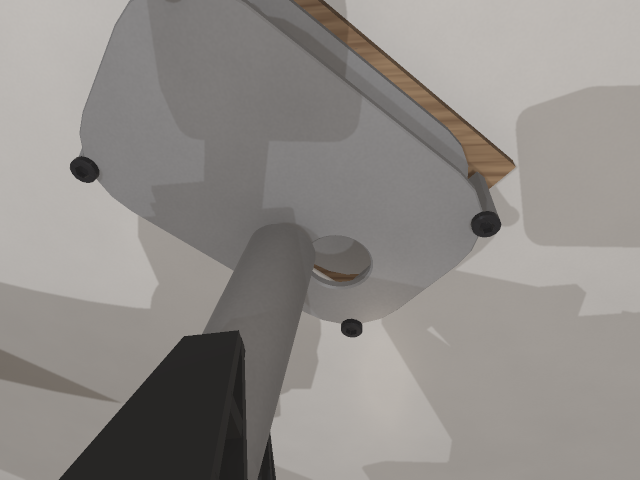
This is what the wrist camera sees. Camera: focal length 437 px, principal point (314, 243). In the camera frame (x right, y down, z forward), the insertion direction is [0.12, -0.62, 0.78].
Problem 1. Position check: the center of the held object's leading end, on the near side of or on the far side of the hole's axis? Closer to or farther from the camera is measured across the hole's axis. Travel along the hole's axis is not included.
near side
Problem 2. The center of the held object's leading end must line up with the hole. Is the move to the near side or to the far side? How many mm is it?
far side, 3.6 mm
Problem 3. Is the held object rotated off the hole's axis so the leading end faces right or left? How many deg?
right, 3°
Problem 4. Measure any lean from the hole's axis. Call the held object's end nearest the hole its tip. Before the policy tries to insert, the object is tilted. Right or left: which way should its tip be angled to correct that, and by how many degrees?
Left, 3 degrees
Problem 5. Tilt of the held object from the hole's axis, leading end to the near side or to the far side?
far side
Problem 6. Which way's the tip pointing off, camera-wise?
Away from the camera.
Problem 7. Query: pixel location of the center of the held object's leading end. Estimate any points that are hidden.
(283, 248)
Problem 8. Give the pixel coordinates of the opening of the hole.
(337, 263)
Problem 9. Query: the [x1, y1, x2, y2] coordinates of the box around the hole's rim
[304, 237, 370, 287]
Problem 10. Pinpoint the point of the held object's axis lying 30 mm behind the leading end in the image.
(252, 329)
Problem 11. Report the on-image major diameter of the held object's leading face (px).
53 px
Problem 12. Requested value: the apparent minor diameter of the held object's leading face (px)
42 px
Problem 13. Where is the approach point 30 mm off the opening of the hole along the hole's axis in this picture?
(326, 351)
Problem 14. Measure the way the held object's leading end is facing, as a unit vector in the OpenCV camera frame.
[0.16, -0.56, 0.81]
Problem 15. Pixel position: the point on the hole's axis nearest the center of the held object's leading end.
(336, 269)
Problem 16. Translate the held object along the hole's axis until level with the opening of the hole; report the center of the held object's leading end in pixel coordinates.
(285, 243)
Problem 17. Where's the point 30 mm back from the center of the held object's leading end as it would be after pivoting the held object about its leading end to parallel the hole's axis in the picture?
(258, 336)
